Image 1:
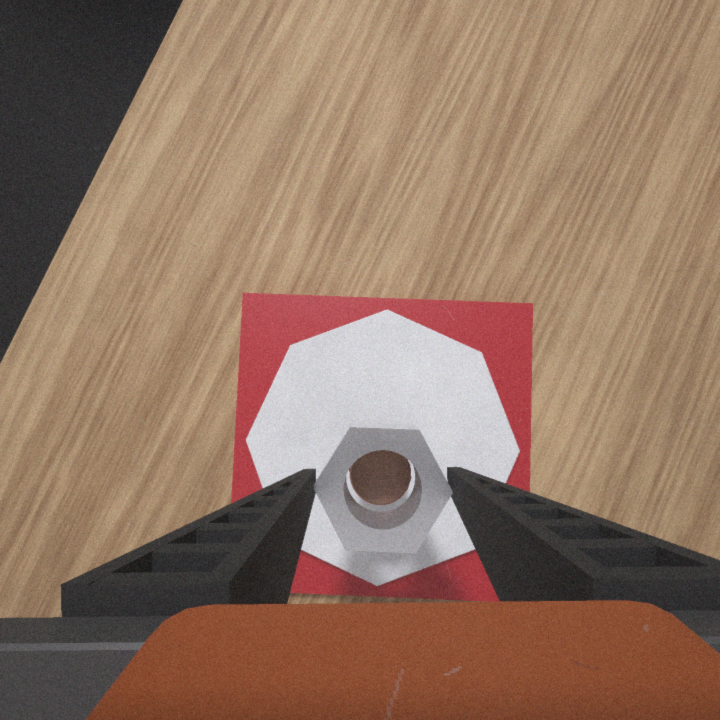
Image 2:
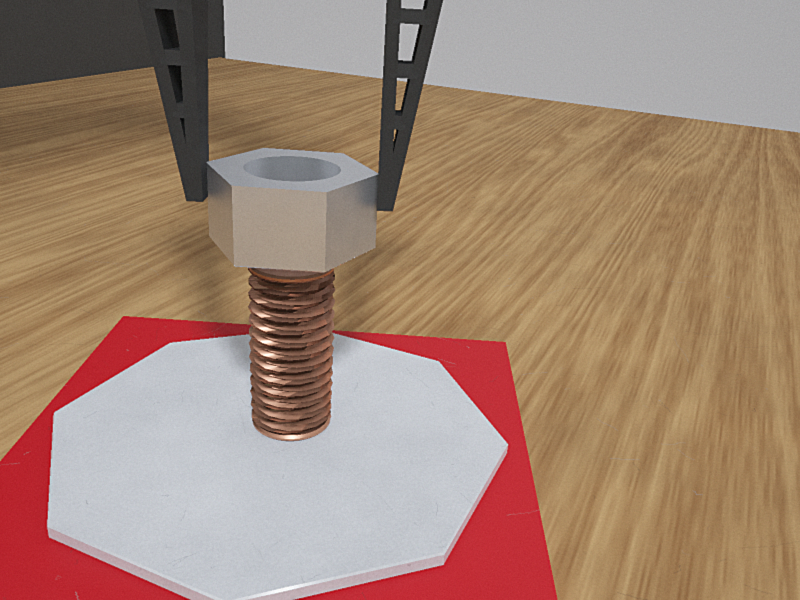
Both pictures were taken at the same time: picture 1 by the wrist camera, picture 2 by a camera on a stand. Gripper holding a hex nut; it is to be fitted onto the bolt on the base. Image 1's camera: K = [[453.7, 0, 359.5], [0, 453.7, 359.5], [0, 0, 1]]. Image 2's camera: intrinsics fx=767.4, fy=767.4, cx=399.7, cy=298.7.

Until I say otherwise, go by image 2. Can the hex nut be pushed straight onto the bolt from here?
Yes. It's lined up and straight, so push it straight on.
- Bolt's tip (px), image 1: [380, 474]
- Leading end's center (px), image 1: [380, 476]
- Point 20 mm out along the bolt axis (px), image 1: [382, 485]
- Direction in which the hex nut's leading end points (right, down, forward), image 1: [0.01, 0.06, 1.00]
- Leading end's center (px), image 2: [292, 243]
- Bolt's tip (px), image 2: [291, 260]
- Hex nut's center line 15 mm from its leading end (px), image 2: [292, 188]
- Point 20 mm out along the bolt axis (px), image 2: [292, 188]
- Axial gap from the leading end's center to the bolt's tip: 5.1 mm
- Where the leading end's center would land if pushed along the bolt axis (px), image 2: [292, 260]
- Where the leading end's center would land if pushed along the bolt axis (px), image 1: [380, 474]
